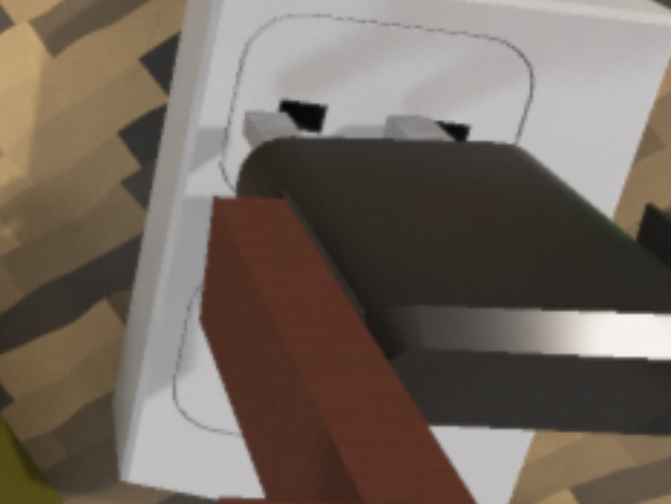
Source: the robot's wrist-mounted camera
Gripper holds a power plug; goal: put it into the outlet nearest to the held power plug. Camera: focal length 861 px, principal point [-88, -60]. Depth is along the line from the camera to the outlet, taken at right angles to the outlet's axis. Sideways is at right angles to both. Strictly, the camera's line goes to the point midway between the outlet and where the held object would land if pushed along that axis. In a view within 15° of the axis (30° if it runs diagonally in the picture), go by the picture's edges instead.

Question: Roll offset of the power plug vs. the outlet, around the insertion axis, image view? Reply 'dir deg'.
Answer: ccw 4.6
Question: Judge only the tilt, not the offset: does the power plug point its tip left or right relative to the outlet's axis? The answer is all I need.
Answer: left
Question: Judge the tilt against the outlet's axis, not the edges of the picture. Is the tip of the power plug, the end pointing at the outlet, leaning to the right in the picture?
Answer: No
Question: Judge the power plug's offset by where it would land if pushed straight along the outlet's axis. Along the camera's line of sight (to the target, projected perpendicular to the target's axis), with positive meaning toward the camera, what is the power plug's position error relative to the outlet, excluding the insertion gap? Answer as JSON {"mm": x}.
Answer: {"mm": 5.9}
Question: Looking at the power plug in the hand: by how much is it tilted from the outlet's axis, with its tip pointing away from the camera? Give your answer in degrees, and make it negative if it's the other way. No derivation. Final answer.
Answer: -3.9
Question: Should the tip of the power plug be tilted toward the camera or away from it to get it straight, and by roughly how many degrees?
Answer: Away from the camera, 3.9°
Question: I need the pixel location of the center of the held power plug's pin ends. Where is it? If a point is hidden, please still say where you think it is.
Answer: [333, 123]
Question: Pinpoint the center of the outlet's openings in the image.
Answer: [371, 126]
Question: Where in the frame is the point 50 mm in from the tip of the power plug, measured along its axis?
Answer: [532, 357]
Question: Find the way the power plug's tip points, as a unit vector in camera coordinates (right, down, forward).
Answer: [0.05, -0.28, 0.96]
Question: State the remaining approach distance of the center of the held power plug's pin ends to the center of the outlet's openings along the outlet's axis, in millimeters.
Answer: 3.8 mm
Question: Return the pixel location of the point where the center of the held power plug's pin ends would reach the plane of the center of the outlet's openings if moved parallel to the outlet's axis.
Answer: [325, 112]
